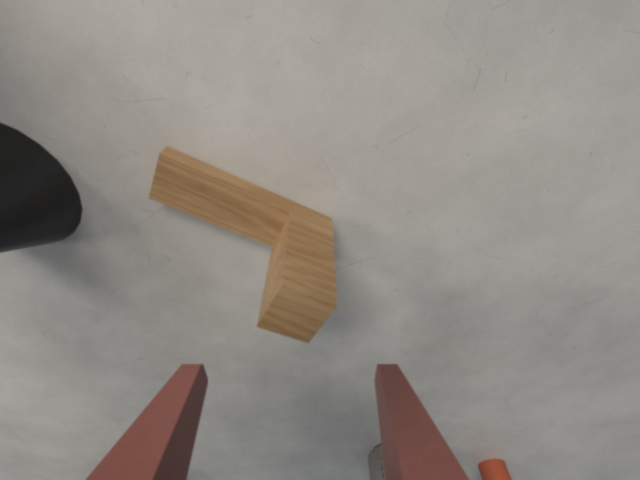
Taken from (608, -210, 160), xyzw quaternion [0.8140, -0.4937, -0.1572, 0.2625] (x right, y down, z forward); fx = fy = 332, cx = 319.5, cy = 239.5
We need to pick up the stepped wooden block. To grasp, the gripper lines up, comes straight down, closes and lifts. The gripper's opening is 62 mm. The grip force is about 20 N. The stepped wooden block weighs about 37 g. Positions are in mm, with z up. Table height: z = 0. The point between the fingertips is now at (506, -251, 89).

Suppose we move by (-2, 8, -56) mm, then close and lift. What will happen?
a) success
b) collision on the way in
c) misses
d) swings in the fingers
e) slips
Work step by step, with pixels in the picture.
Open fingertips: (219, 266) and (344, 266)
Their height above the table: 33 mm
Way in: clear.
The fingers overlap it by 33 mm from their tips.
Width at the pads: 33 mm
Once gripped, the pads press on it head-on.
Weight: about 37 g
Center of mass: (276, 245), 14 mm horizontally from the middle of where it's gripped
The pads can hold that.
Answer: a

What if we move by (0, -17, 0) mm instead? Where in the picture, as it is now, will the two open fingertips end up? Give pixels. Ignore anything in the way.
(249, 383) and (413, 383)

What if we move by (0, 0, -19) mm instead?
(218, 328) and (369, 328)
